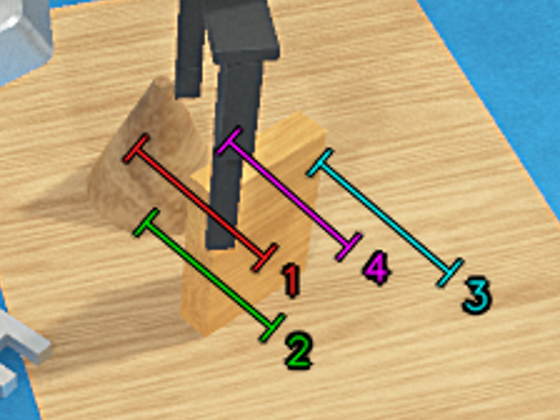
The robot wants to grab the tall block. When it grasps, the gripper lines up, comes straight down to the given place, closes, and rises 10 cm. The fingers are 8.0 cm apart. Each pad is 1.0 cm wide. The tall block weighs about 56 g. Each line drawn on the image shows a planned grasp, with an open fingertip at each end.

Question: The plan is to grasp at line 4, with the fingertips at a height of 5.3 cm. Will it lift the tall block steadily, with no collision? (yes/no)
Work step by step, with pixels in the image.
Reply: Open fingertips: [228, 141] and [348, 246]
Way in: clear.
The fingers overlap it by 3.5 cm from their tips.
Width at the pads: 1.6 cm
Once gripped, the pads press on it head-on.
Weight: about 56 g
Center of mass: [250, 226], 2.0 cm horizontally from the middle of where it's gripped
The pads can hold that.
Answer: yes
